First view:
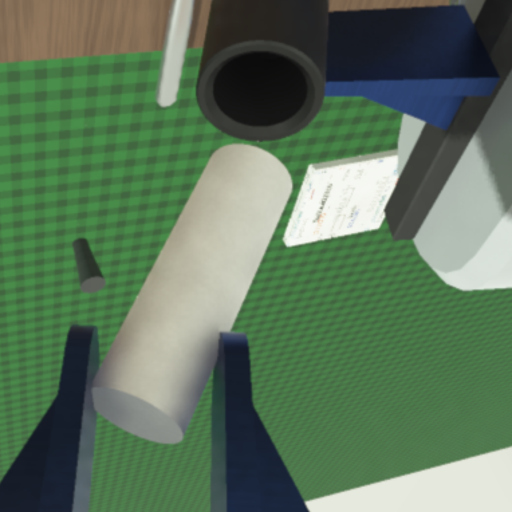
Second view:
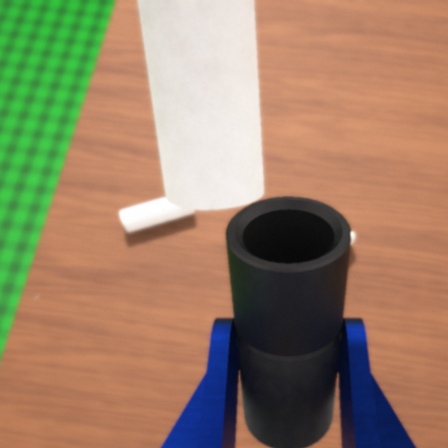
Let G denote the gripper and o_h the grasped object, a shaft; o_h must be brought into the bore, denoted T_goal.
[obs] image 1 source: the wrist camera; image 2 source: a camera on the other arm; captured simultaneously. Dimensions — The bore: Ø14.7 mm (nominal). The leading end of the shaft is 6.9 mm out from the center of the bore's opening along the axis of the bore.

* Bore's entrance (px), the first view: (258, 96)
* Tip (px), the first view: (249, 177)
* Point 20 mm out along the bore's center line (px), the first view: (247, 193)
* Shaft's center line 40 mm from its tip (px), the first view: (151, 381)
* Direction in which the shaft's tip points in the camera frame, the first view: [0.41, -0.79, 0.45]
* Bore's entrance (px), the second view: (288, 229)
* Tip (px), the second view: (215, 193)
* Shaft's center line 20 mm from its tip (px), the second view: (200, 43)
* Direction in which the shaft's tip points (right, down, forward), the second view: [0.03, 0.88, 0.48]
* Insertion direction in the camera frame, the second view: [0.00, 0.72, 0.69]
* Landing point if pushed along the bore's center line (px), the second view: (219, 232)
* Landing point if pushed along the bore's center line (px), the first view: (253, 146)

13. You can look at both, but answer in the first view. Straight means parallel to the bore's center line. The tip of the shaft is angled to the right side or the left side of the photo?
It is angled to the right side.

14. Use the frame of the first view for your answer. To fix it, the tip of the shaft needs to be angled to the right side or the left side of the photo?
It needs to be angled to the left side.

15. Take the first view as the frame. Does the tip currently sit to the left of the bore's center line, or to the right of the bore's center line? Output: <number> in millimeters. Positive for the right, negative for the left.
0

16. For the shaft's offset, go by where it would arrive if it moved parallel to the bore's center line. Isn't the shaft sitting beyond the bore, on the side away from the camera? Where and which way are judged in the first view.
Yes

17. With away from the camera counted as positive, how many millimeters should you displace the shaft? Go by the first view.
-11 mm

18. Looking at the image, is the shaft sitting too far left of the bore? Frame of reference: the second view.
Yes

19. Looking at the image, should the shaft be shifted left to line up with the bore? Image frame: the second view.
No

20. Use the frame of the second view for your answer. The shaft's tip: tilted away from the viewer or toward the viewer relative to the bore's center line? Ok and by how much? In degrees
Toward, 15°

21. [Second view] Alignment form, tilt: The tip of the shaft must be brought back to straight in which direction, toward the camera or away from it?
The tip must be brought back 15° away from the camera.
